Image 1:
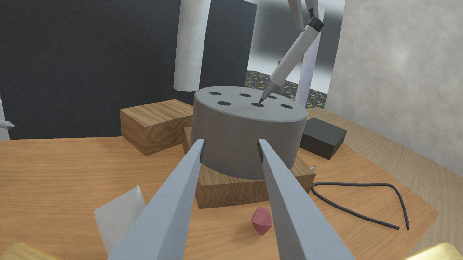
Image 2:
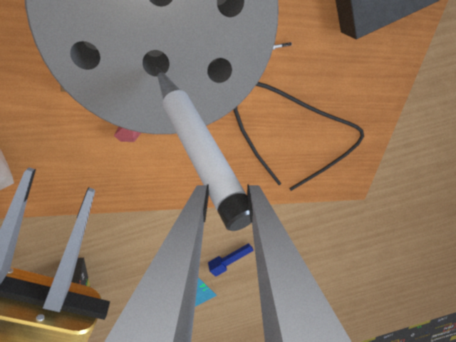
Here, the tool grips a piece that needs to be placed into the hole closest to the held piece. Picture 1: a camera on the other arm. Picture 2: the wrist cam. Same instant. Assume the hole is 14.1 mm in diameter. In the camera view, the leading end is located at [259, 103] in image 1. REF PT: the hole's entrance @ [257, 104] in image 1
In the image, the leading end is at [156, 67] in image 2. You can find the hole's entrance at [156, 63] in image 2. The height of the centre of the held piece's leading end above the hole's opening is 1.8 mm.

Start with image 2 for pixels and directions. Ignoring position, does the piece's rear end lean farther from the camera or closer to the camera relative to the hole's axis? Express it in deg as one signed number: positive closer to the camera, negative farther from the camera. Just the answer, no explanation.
-20
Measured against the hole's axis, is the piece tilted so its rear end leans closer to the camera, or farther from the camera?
farther
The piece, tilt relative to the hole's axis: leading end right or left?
left
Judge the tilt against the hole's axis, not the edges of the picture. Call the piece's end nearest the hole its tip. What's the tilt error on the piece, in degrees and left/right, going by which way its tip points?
15° left
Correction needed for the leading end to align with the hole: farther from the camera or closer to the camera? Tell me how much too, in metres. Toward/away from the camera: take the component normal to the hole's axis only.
closer, 0.0016 m
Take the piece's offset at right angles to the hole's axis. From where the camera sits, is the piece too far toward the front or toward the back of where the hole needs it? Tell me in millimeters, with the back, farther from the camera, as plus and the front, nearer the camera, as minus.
+1.6 mm
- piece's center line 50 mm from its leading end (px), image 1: [288, 62]
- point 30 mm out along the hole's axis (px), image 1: [262, 75]
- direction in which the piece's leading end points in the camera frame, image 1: [-0.50, 0.71, 0.49]
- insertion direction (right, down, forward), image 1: [-0.14, 0.91, 0.39]
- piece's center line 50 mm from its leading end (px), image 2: [193, 133]
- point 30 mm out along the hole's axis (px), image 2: [157, 83]
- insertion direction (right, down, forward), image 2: [-0.20, -0.56, 0.81]
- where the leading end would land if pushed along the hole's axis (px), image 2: [156, 66]
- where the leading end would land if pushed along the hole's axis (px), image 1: [258, 105]
